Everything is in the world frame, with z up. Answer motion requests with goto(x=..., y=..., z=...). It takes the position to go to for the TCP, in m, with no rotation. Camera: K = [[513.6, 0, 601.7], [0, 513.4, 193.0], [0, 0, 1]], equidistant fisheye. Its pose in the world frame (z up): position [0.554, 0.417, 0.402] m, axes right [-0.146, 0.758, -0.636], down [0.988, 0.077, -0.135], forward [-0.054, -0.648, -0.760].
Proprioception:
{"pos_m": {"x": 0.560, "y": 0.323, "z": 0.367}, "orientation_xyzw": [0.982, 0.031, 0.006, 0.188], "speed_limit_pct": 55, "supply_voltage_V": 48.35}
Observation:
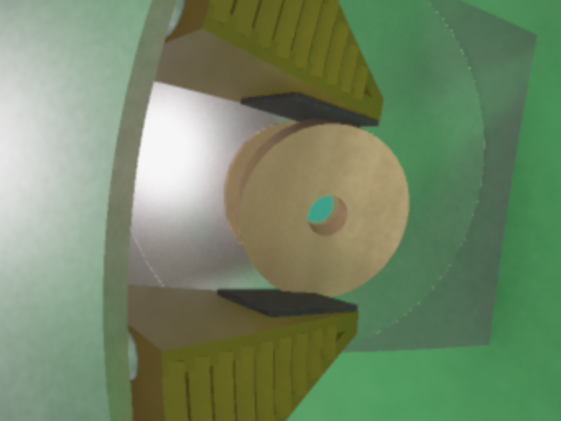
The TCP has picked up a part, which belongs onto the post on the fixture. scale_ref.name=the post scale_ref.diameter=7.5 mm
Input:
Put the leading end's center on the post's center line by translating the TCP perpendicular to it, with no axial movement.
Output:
goto(x=0.560, y=0.323, z=0.366)

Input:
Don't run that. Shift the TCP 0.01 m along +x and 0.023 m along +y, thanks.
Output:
goto(x=0.570, y=0.346, z=0.367)
